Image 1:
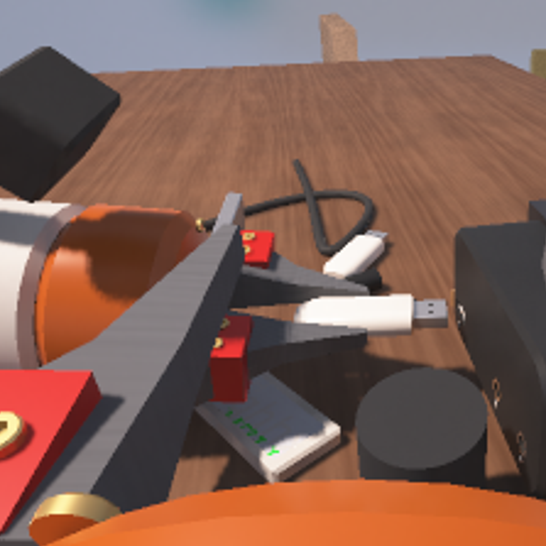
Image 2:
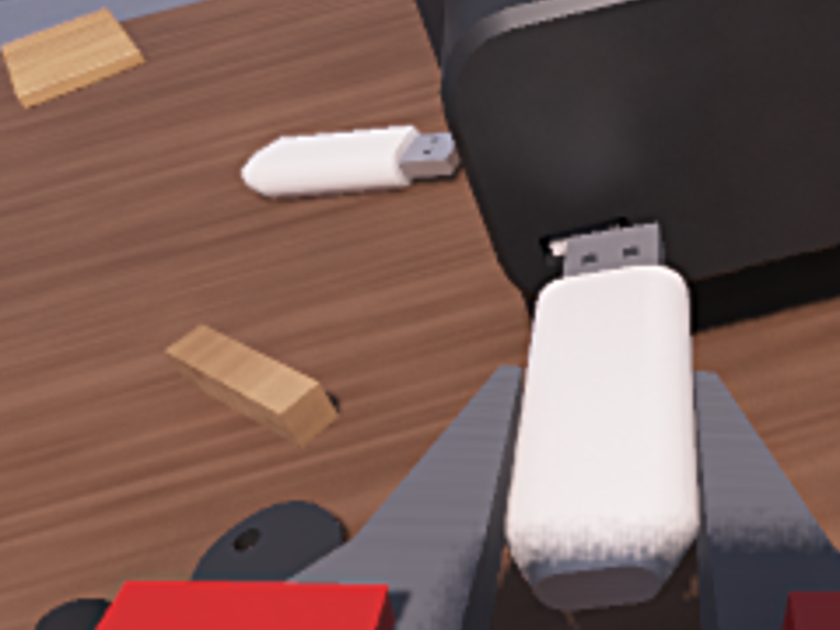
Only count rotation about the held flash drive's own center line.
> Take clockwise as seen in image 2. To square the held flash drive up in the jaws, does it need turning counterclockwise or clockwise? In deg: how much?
Clockwise, 14 degrees
